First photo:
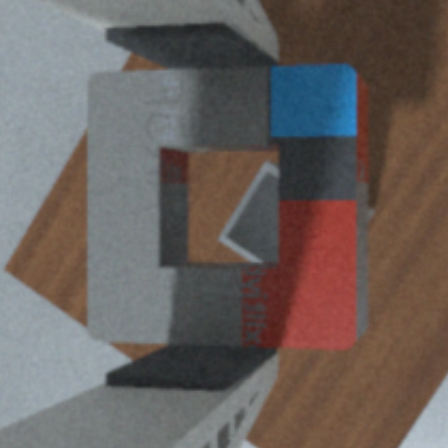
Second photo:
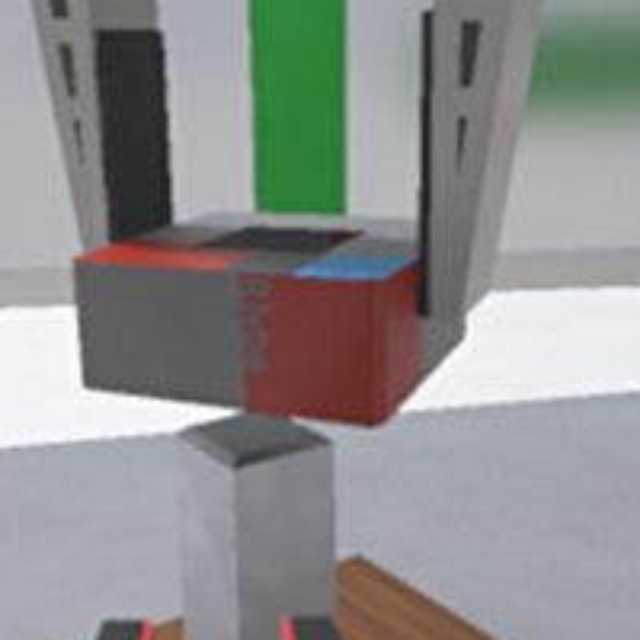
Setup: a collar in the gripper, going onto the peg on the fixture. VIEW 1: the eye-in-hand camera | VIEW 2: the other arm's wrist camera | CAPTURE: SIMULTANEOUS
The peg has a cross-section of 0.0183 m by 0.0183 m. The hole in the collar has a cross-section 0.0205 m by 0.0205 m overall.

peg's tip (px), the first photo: (278,225)
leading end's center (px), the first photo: (242,206)
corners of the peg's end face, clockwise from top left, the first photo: (266,170), (333,213), (290,280), (225,237)
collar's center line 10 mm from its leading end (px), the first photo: (230,206)
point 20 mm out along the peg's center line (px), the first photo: (257,227)
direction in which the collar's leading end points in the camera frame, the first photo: [0.24, 0.00, 0.97]
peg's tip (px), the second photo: (251,429)
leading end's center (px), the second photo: (284,362)
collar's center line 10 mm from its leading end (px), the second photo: (283,299)
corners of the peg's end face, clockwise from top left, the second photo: (185,425), (266,406), (321,433), (235,455)
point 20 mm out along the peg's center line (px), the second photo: (248,304)
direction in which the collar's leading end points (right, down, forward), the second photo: [0.04, 0.96, 0.28]
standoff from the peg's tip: 10 mm
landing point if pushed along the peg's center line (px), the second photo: (285,421)
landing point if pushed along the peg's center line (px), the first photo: (253,206)

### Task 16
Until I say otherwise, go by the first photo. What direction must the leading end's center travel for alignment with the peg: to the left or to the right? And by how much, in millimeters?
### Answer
5 mm right

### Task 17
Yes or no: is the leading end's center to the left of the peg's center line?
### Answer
yes

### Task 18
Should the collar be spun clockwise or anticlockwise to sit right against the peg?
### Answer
clockwise

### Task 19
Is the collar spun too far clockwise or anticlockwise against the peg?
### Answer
anticlockwise

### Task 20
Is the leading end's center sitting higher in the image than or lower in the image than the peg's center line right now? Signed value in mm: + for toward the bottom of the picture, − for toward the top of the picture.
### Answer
-4

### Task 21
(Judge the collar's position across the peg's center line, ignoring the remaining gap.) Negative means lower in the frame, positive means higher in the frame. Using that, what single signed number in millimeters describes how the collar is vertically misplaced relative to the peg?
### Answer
+4 mm

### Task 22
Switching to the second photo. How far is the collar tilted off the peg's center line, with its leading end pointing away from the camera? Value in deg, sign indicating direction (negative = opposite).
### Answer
0
